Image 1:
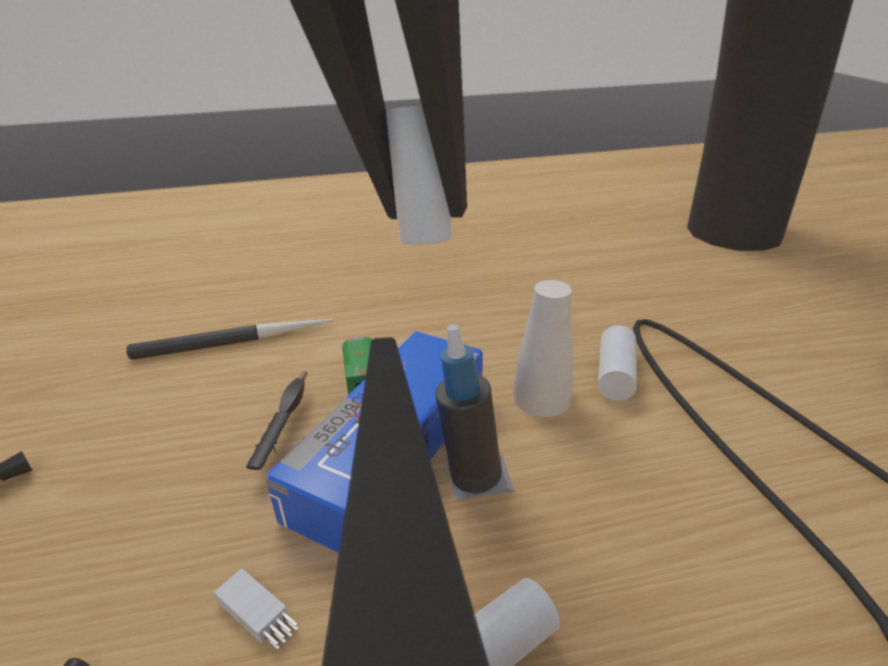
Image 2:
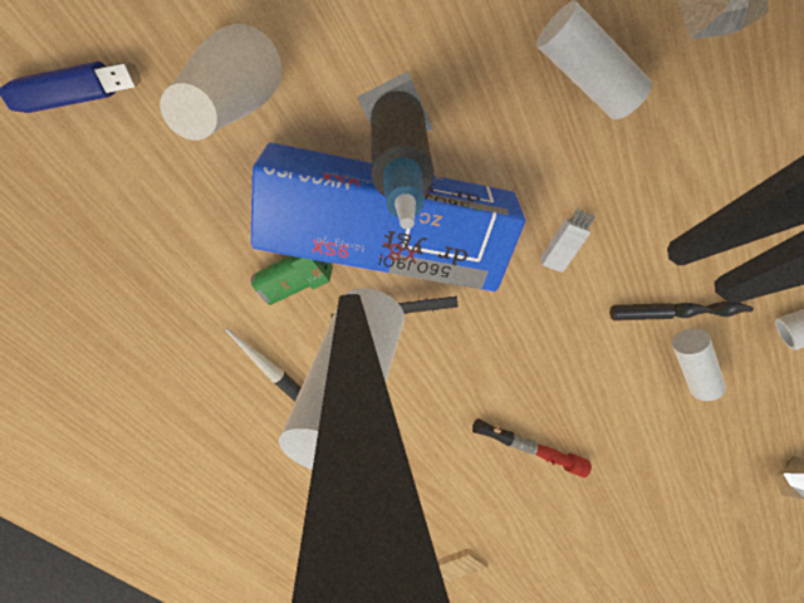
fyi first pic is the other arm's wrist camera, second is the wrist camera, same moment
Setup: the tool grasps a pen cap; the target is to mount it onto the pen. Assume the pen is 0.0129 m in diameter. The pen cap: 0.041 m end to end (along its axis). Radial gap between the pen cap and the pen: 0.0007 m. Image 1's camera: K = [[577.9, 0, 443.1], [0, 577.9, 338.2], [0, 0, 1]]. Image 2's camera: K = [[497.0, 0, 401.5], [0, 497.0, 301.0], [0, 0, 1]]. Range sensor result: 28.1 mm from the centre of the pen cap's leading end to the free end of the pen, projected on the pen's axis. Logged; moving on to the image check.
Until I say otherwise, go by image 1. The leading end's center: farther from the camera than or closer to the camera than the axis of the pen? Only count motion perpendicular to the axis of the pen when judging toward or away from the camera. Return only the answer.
farther
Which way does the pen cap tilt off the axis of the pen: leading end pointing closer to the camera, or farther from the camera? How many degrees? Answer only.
closer, 14.4°
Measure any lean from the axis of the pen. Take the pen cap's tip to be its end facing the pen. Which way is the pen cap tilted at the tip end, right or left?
Left
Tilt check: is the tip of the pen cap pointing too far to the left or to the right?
left
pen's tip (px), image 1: (452, 327)
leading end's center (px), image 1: (426, 239)
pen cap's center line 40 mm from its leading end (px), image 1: (414, 111)
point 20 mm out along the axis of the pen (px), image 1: (444, 276)
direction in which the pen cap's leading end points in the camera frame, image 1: [0.08, 0.94, 0.34]
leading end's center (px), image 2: (371, 312)
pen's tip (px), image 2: (407, 223)
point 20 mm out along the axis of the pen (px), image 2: (411, 267)
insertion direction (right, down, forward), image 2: [-0.04, -0.69, 0.72]
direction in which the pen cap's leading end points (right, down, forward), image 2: [0.22, -0.69, 0.70]
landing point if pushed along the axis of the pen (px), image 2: (371, 247)
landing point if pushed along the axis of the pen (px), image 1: (438, 309)
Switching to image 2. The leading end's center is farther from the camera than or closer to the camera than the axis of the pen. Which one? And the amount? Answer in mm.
farther, 8.0 mm
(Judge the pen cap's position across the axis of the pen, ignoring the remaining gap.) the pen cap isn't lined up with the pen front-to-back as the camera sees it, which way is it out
back, away from the camera
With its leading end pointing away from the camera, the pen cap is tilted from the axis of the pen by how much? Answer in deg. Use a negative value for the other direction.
-0.7
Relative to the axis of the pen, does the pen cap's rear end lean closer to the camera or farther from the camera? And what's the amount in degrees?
farther, 0.7°
